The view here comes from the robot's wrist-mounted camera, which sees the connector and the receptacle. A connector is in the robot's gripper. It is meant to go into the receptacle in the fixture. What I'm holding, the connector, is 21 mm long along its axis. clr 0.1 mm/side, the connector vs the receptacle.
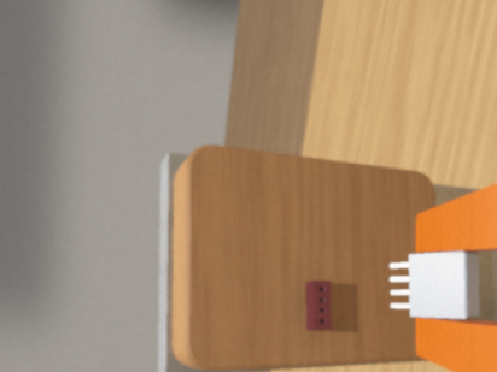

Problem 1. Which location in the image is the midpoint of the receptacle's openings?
(322, 305)

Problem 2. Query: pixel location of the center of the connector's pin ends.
(392, 285)

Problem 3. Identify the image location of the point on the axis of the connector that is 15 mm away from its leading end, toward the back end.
(447, 285)

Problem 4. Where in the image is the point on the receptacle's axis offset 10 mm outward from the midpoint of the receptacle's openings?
(339, 302)

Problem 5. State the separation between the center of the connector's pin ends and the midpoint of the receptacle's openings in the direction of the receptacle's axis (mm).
34 mm

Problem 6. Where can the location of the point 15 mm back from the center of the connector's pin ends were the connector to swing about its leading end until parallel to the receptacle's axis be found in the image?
(435, 279)

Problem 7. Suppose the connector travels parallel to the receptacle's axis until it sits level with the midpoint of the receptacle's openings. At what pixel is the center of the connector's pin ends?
(321, 296)

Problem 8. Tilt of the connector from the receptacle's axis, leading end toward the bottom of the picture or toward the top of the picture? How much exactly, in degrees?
Up, 5°

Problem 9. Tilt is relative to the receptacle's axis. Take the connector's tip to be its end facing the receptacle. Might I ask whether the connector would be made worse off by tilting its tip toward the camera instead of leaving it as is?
Yes

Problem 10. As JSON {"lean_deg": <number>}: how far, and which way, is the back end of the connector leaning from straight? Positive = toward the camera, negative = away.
{"lean_deg": -10}
